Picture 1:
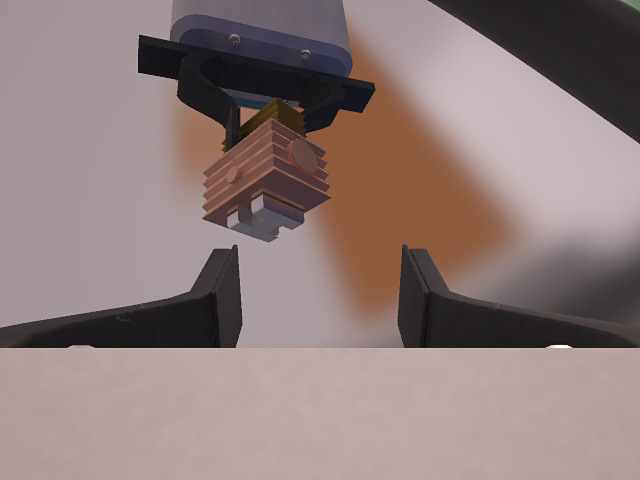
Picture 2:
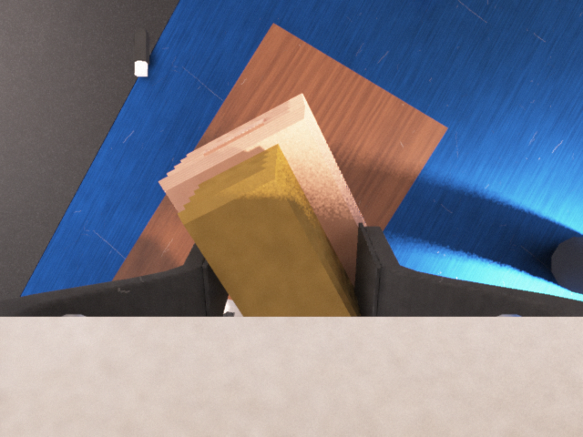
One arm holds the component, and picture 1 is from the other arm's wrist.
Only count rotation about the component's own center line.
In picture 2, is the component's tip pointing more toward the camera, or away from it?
away

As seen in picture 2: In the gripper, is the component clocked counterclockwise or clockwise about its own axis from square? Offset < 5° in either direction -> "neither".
counterclockwise

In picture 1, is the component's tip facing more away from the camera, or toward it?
toward
